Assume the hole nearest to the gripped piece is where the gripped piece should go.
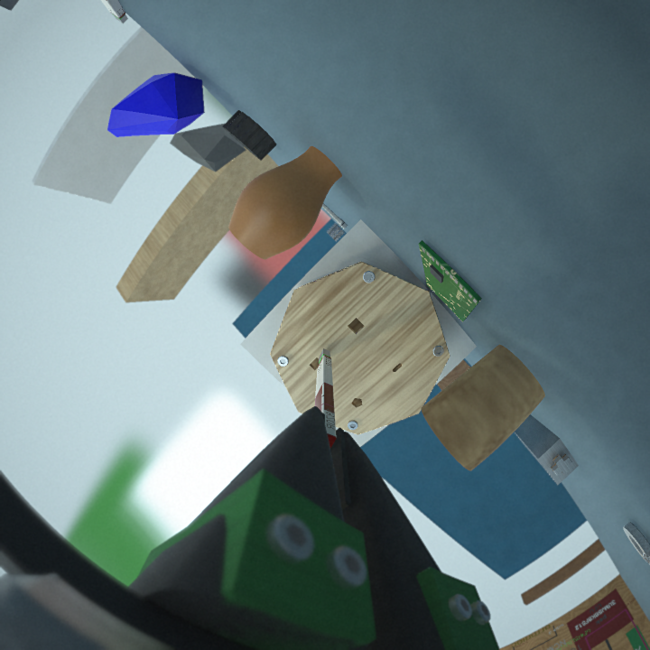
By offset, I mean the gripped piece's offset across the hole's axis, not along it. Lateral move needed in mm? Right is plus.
-3 mm

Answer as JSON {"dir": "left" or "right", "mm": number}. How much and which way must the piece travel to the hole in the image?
{"dir": "left", "mm": 3}

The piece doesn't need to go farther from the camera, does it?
Yes, it does.

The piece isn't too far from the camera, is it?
No, it isn't.

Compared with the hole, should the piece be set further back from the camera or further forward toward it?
Further back

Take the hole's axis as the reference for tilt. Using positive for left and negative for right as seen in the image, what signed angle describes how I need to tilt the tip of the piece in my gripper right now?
-5°

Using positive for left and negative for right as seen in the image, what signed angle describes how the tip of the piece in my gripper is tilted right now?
5°

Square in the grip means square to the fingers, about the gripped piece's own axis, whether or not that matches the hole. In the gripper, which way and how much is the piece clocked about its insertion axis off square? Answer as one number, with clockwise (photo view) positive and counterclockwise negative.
-20°

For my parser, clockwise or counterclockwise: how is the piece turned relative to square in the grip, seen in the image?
counterclockwise

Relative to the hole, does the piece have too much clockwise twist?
No.

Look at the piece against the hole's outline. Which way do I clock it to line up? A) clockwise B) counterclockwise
A
